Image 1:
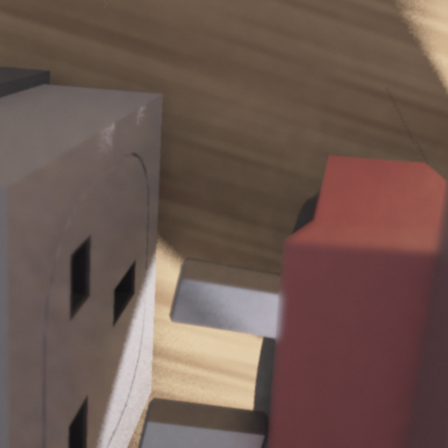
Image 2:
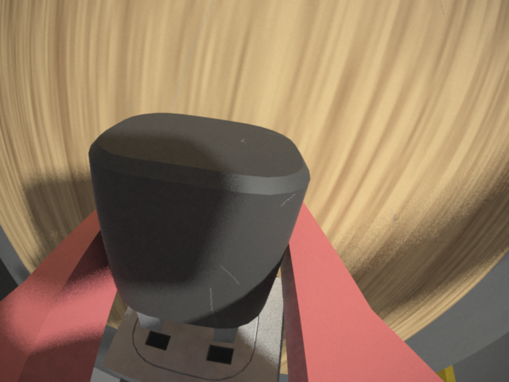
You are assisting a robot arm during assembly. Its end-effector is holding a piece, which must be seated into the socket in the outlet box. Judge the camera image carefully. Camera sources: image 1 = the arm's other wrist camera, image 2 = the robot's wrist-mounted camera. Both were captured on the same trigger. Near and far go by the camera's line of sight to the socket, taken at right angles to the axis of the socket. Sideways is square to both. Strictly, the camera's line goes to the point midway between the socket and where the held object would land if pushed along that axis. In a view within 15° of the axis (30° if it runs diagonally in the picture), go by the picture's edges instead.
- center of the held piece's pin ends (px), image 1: [170, 313]
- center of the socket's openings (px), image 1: [107, 318]
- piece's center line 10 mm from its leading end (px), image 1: [239, 323]
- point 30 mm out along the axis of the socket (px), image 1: [322, 331]
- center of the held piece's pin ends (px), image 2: [192, 307]
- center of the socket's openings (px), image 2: [194, 324]
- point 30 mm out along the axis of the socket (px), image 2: [173, 274]
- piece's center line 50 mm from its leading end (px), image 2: [199, 168]
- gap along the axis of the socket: 8.1 mm
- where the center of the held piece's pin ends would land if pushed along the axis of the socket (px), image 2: [196, 318]
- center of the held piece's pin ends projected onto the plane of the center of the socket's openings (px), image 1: [113, 309]

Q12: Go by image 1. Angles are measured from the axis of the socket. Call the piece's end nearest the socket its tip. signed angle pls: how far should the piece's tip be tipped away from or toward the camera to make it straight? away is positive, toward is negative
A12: +10°

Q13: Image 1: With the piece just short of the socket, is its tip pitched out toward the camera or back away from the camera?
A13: Out toward the camera

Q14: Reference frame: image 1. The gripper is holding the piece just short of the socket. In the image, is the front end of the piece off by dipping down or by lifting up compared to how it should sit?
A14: up

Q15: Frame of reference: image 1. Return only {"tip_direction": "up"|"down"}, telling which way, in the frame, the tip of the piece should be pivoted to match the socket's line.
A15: {"tip_direction": "down"}

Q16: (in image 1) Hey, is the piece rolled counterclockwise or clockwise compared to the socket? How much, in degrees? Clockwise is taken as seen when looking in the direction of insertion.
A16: counterclockwise, 7°

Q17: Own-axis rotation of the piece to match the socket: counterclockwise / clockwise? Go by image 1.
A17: clockwise

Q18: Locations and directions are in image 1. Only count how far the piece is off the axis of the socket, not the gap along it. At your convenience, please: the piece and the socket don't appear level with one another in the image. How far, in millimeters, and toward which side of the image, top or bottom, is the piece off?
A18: Toward the top, 1.2 mm

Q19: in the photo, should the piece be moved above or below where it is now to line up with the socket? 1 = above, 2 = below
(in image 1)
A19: 2

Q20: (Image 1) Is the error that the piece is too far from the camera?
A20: Yes

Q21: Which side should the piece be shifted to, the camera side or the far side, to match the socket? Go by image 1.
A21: The camera side, 2.1 mm.
